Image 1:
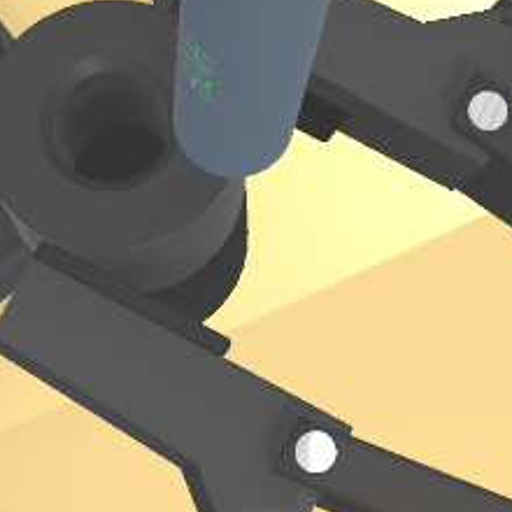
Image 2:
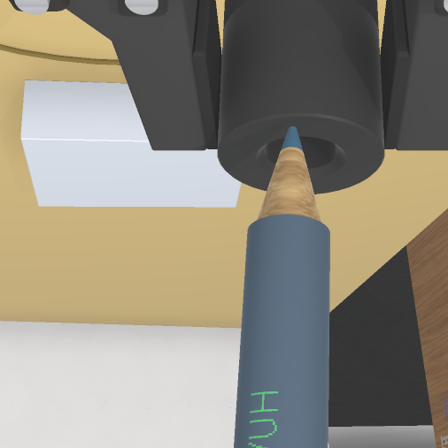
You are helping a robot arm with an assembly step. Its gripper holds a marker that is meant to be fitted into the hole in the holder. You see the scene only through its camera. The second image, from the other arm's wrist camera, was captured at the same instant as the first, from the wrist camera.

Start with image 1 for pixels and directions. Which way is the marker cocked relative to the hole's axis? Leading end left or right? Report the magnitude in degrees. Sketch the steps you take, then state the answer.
Leading end at (226, 163)
50 mm back along its center line: (249, 24)
If it were straight, that would be at (213, 22)
The difference has a component of 36.2 px right
At about 11.51 px/mm, that's 36.2 / 11.51 = 3.1 mm
Its tail end leans asin(3.1 / 50) = 4° that way, so its leading end points left
=> 4° left
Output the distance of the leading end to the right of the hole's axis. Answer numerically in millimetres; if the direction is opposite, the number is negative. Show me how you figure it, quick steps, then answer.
Leading end at (226, 163), hole at (110, 123)
Gap along the axis ≈ 2.1 mm
Pushed straight in, it lands at (226, 168)
Its miss has a component of 117.3 px right
Scale that way ≈ 9.0 px/mm
Offset = 117.3 / 9.0 = 13.0 mm
=> +13.0
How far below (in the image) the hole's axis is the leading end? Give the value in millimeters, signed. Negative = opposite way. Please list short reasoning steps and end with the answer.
Leading end at (226, 163), hole at (110, 123)
Gap along the axis ≈ 2.1 mm
Pushed straight in, it lands at (226, 168)
Its miss has a component of 45.1 px toward the bottom of the picture
Scale that way ≈ 8.71 px/mm
Offset = 45.1 / 8.71 = 5.2 mm
=> +5.2
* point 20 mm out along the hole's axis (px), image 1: (95, 71)
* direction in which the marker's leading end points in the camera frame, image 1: [-0.06, 0.23, 0.97]
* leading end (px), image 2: (292, 128)
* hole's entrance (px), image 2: (301, 159)
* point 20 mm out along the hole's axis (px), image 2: (301, 265)
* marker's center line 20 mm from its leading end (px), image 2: (288, 241)
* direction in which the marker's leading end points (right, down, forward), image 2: [0.03, -0.89, 0.46]
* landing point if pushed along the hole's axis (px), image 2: (292, 117)
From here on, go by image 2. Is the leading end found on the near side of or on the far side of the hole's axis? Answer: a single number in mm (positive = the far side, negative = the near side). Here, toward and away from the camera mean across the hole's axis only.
-14.0
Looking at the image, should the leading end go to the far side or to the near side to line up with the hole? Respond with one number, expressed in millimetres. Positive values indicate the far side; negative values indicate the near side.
+14.0
